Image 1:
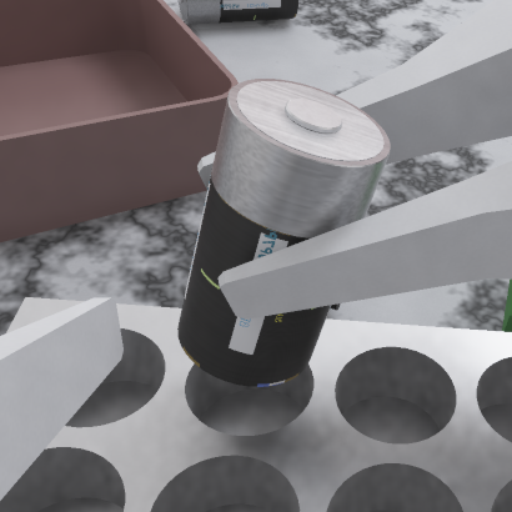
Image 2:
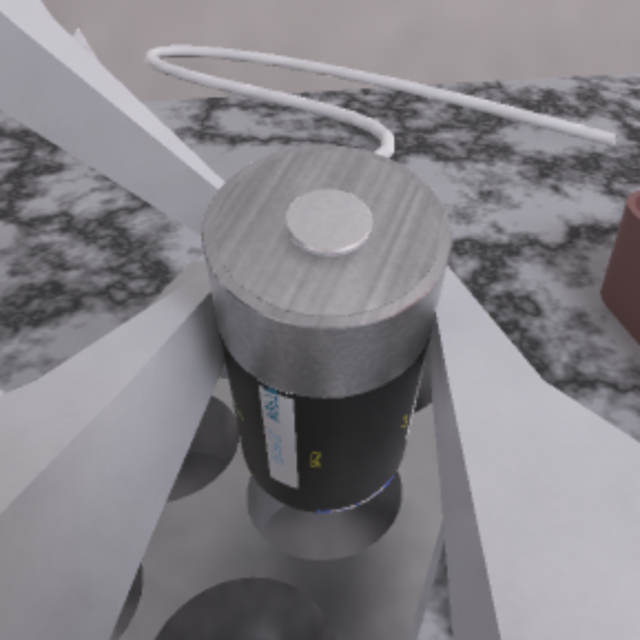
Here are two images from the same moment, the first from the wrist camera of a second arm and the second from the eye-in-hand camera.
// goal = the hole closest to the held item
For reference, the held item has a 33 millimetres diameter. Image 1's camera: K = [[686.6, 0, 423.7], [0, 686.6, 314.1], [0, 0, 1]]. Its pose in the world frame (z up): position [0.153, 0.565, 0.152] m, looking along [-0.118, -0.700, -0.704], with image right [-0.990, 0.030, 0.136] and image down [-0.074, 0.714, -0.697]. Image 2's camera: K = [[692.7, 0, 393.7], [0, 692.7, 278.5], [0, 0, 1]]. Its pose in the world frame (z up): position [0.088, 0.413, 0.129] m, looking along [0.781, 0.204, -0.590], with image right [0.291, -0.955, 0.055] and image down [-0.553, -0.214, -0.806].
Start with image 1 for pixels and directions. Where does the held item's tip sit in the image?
(246, 338)
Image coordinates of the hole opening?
(250, 383)
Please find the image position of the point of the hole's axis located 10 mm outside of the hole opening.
(249, 359)
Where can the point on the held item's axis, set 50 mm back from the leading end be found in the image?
(298, 166)
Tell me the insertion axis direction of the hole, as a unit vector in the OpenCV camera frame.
[-0.14, 0.70, 0.70]
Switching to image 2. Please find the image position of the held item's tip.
(324, 432)
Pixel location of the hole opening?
(325, 489)
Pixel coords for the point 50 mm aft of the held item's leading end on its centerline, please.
(328, 276)
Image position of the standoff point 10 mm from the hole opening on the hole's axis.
(325, 459)
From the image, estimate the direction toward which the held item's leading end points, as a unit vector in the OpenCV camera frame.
[-0.09, 0.62, 0.78]
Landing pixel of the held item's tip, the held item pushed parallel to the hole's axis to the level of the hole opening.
(325, 488)
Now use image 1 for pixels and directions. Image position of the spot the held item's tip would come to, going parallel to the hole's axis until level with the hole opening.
(249, 383)
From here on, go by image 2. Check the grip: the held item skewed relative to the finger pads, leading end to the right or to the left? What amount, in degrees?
left, 5.0°
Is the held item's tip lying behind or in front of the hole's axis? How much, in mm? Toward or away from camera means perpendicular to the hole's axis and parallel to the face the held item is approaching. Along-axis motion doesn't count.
behind, 0.2 mm
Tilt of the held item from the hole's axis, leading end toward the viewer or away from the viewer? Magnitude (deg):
away, 15.1°
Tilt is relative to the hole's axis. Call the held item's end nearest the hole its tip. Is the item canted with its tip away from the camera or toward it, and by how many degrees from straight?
Tip away from the camera, 15.1°
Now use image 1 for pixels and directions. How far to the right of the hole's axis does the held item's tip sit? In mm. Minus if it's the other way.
-0.2
